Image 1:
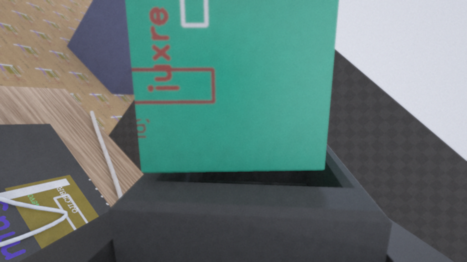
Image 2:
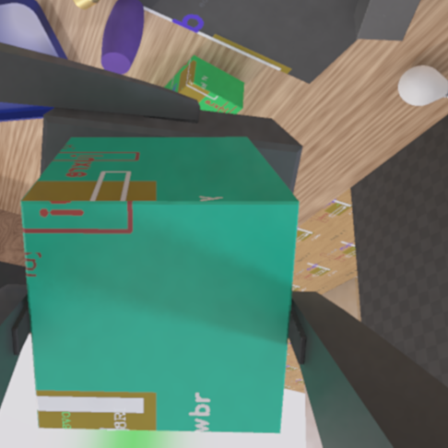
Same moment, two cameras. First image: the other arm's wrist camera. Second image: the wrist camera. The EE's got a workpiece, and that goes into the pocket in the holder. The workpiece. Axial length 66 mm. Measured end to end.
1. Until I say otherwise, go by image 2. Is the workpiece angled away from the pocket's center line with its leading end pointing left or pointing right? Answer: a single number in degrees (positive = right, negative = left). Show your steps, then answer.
Leading end at (158, 219)
50 mm back along its center line: (158, 290)
If it were straight, that would be at (152, 289)
The difference has a component of 5.7 px right
At about 4.07 px/mm, that's 5.7 / 4.07 = 1.4 mm
Its rear end leans asin(1.4 / 50) = 2° that way, so its leading end points left
Final answer: -2
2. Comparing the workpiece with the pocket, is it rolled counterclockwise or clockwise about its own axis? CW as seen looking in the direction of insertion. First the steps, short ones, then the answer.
Across its leading end, its midline runs from (75, 218) to (242, 219)
Matched to the pocket, that would run from (75, 209) to (241, 229)
So it's rolled about 7° counterclockwise
Final answer: counterclockwise
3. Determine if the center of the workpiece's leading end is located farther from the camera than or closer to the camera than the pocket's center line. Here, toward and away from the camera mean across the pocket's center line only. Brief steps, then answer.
Image 2: leading end at (158, 219), pocket at (162, 241)
Image 1: leading end at (231, 145), pocket at (253, 150)
Let g be the gap along the axis, d the offset away from image 2's camera, and s the offset to the right in image 2
s ≈ -2.0 mm
In image 2 it looks -7.2 mm out along the axis: 0.38 g + 0.92 d + 0.01 s = -7.2
In image 1 it looks 2.0 mm out along the axis: 0.94 g + 0.02 d + 0.34 s = 2.0
Solving: g = 3.0 mm, d = -9.1 mm
Final answer: closer
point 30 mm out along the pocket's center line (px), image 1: (254, 79)
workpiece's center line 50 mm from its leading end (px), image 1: (231, 16)
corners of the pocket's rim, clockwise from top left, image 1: (200, 131), (309, 133), (346, 184), (163, 178)
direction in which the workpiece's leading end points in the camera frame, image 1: [0.00, 0.97, 0.24]
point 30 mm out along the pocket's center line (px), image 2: (160, 280)
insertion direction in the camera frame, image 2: [0.07, -0.28, 0.96]
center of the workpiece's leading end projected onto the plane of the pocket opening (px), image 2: (158, 216)
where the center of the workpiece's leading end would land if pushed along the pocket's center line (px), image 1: (231, 152)
